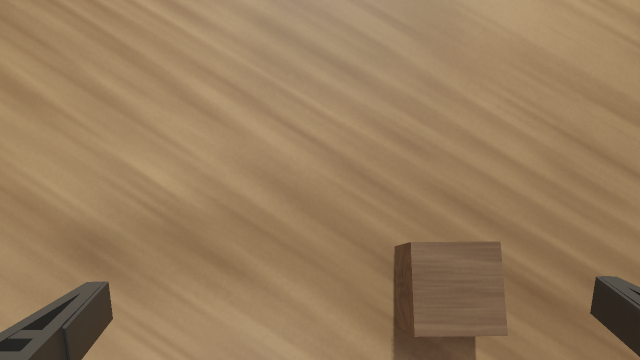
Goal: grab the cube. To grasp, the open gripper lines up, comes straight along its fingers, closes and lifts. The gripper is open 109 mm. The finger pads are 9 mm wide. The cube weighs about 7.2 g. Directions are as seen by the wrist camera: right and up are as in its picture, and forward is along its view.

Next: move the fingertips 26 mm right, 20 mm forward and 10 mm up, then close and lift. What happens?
It's held firmly, and lifts cleanly.
